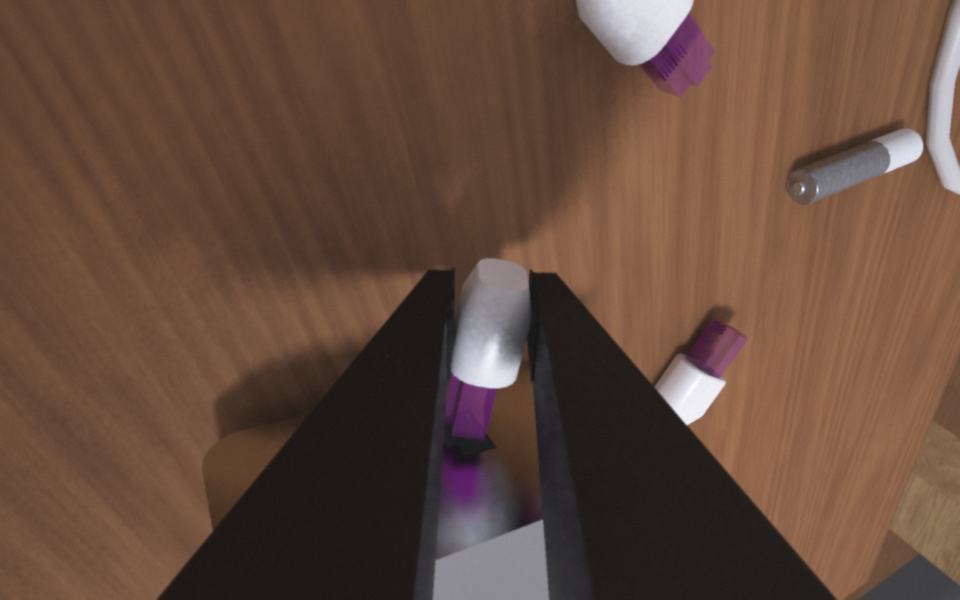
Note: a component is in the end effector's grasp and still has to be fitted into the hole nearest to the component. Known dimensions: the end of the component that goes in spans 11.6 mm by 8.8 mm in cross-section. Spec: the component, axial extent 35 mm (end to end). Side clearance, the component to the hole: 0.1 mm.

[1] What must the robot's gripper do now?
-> Tilt the component's back end 7° left and 3° toward the camera, pivoting on its leading end. Turn it 27° counterclockwise, as seen from its back end. Then guide it straight in.
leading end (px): (468, 420)
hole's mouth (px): (466, 433)
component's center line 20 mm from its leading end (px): (487, 340)
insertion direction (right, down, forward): [-0.07, 0.86, 0.51]
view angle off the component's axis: 52°
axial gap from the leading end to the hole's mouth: 3.5 mm
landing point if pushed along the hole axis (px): (467, 433)
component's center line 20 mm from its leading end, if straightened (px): (474, 341)
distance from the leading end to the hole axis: 0.1 mm
